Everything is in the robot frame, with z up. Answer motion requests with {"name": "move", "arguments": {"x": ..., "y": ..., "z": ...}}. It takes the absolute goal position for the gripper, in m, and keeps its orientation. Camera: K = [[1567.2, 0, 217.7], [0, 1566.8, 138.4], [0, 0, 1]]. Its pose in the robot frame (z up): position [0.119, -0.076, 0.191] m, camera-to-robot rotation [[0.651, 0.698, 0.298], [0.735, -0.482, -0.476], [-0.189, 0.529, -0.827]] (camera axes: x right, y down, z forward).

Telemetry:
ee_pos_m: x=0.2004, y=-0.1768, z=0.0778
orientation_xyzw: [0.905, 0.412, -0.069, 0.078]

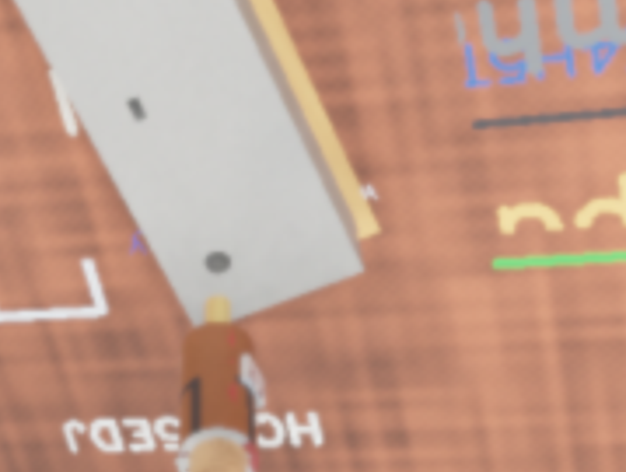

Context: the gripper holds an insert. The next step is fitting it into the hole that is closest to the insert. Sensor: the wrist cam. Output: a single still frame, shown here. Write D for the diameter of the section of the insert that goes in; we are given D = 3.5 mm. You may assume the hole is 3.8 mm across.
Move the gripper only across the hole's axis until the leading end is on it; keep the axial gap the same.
{"name": "move", "arguments": {"x": 0.2004, "y": -0.1768, "z": 0.0778}}
